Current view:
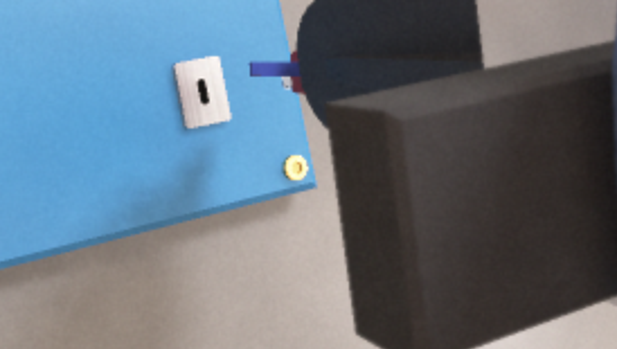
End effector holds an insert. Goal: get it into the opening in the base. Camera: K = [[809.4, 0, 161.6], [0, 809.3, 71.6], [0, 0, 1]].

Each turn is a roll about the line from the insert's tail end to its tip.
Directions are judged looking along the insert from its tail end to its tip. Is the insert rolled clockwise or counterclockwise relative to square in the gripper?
Clockwise
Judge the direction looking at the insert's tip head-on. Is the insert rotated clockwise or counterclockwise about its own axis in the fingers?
Counterclockwise
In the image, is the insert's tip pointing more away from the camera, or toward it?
Away
